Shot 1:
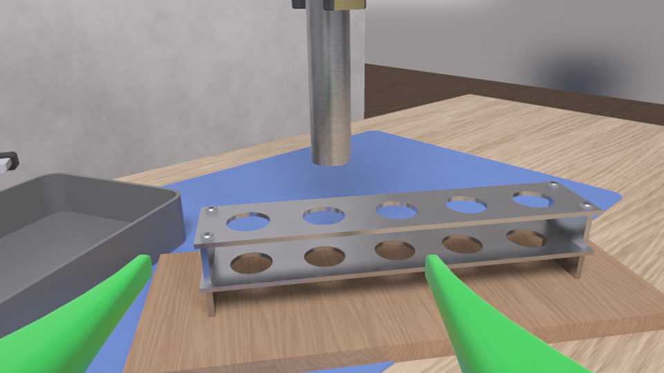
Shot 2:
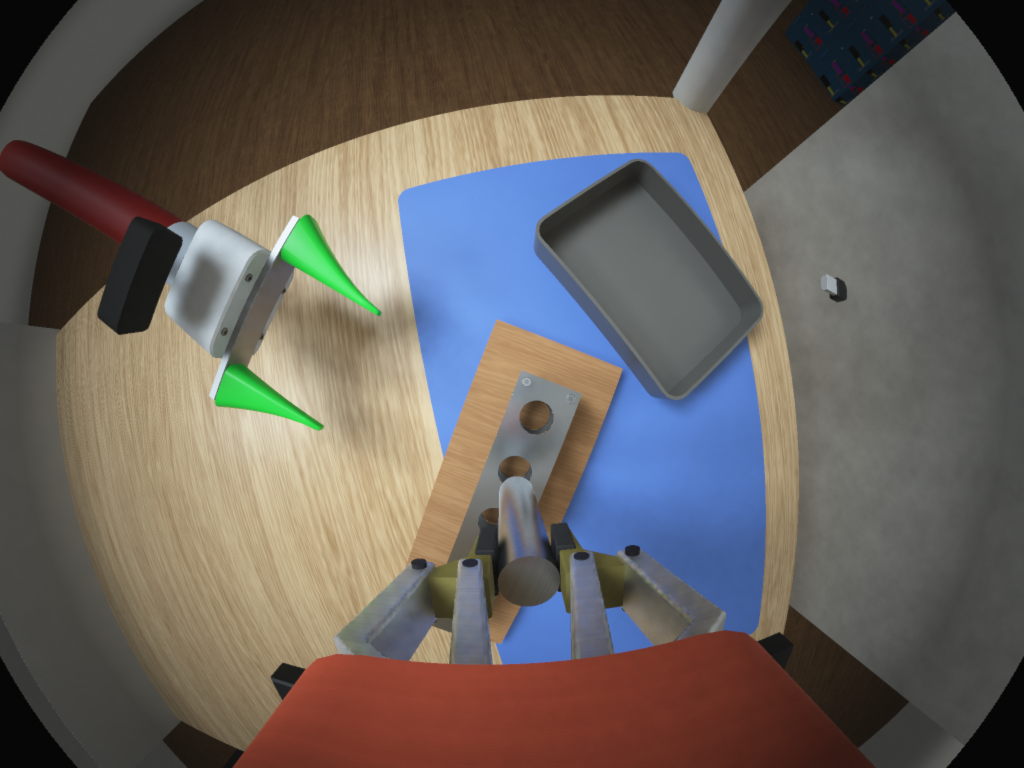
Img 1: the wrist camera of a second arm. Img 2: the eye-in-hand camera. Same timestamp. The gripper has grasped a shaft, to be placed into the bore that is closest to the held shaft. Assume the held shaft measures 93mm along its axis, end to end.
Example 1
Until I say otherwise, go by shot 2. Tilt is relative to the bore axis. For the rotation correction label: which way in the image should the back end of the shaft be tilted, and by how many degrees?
Left, 2.2°
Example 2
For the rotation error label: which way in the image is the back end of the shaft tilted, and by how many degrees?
Right, 2.2°
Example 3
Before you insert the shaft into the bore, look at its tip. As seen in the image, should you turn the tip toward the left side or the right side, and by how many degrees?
The right side, 2.2 degrees
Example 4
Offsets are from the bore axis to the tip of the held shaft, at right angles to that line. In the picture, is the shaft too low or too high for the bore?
It's too low in the picture.
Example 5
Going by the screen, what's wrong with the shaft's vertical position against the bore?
It's low
